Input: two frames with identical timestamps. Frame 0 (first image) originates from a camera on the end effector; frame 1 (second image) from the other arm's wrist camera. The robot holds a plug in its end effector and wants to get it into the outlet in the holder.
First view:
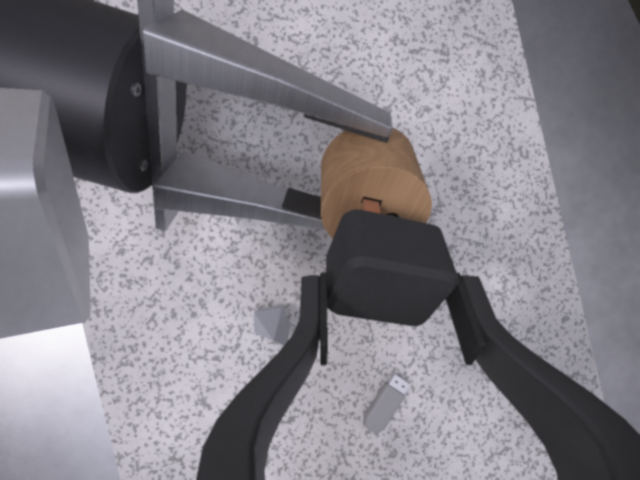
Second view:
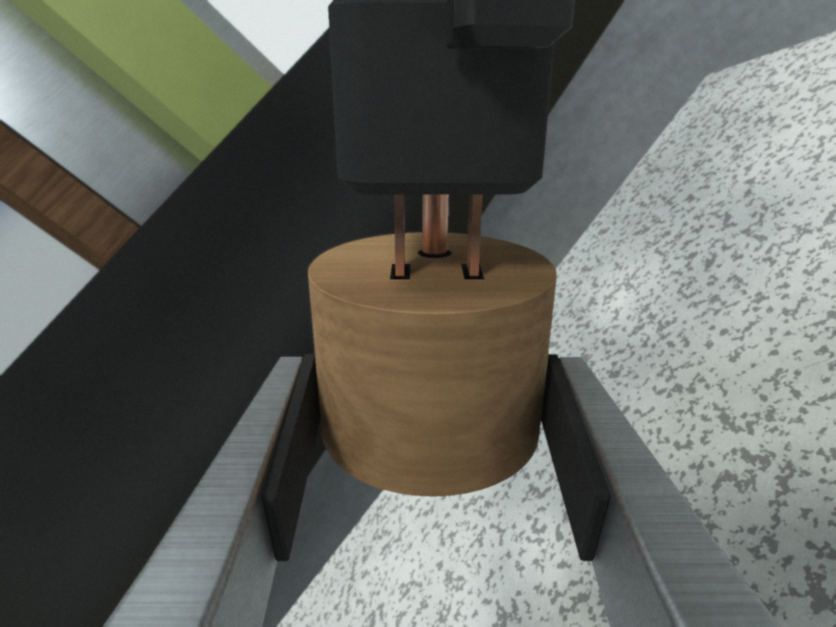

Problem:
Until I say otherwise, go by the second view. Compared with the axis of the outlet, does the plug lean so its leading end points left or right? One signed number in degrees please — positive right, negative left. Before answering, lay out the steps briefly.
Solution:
Leading end at (435, 262)
30 mm back along its center line: (438, 86)
If it were straight, that would be at (437, 86)
The difference has a component of 0.1 px right
At about 6.15 px/mm, that's 0.1 / 6.15 = 0.0 mm
Its back end leans asin(0.0 / 30) = 0° that way
Answer: 0
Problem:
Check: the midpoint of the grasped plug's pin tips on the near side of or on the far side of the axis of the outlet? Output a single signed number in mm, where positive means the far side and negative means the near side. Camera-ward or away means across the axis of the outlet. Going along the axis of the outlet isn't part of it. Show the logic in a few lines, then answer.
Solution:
The second view: leading end at (435, 262), outlet at (435, 262)
The first view: leading end at (376, 215), outlet at (377, 215)
Let g be the gap along the axis, d the offset away from the second view's camera, and s the offset to the right in the second view
s ≈ 0.0 mm
In the second view it looks 0.0 mm out along the axis: 0.95 g + 0.31 d = 0.0
In the first view it looks -0.5 mm across the axis (right is positive): 0.86 d - 0.51 s = -0.5
Solving: g = 0.2 mm, d = -0.6 mm
Answer: -0.6
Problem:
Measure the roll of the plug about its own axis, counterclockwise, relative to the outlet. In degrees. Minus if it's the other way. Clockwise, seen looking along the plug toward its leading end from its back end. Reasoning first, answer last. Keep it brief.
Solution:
Across its leading end, its midline runs from (397, 262) to (473, 262)
Matched to the outlet, that would run from (397, 262) to (473, 262)
So it's rolled about 0°
Answer: 0
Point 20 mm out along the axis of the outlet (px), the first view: (384, 250)
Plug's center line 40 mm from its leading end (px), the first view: (390, 294)
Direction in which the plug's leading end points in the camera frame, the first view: [0.00, -0.70, 0.72]
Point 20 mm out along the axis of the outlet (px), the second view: (437, 150)
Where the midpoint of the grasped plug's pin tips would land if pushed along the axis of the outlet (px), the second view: (435, 263)
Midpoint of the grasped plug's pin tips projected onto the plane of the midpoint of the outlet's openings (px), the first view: (376, 215)
